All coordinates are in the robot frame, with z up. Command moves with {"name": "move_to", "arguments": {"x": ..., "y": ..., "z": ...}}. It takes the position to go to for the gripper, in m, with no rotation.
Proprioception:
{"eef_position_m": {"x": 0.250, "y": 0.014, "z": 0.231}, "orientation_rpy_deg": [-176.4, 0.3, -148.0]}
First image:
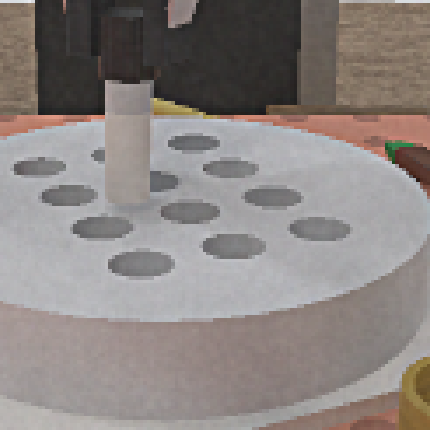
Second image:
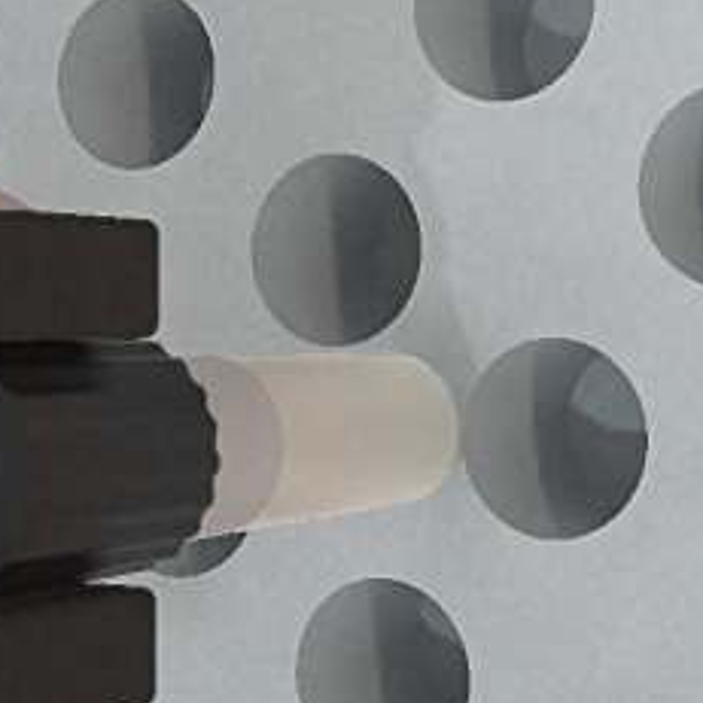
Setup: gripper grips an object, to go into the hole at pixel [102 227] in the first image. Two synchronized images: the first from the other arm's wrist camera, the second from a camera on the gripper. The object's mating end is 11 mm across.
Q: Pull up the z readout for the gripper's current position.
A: 0.231 m
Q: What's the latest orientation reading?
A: [-176.4, 0.3, -148.0]
